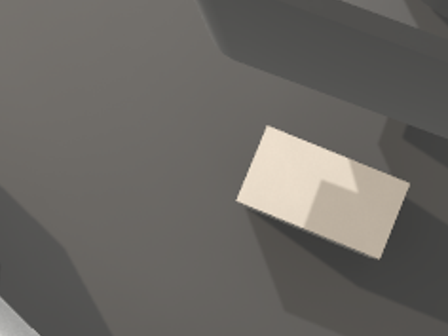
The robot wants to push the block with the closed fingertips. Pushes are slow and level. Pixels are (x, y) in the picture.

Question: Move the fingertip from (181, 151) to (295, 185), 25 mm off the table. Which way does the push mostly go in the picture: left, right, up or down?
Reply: right

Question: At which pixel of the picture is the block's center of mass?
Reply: (322, 195)

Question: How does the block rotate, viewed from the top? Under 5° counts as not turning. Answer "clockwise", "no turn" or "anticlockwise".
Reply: no turn
